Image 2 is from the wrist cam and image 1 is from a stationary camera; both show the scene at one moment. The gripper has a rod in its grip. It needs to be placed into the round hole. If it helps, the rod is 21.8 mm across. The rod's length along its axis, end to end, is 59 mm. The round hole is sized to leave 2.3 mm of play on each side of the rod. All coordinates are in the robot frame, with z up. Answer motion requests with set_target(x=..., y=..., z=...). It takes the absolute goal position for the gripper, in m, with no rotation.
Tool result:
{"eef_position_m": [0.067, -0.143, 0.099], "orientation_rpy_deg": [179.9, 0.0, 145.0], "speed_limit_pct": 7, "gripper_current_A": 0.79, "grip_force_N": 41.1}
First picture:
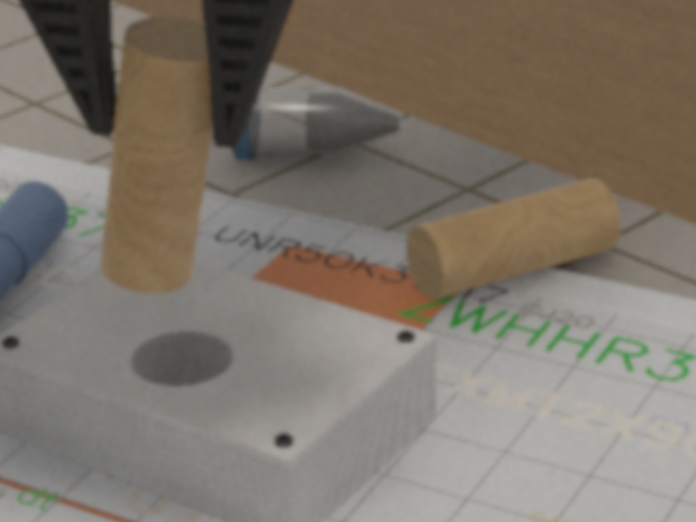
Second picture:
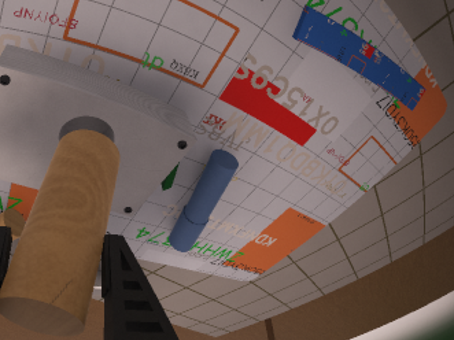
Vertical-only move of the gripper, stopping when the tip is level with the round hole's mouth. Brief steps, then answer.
Now at [0.067, -0.143, 0.099]
Move by [0.000, 0.000, -0.038]
x: 0.067 + 0.000 = 0.067
y: -0.143 + 0.000 = -0.143
z: 0.099 - 0.038 = 0.061
=> set_target(x=0.067, y=-0.143, z=0.061)

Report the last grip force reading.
41.1 N

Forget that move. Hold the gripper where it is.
set_target(x=0.067, y=-0.143, z=0.099)
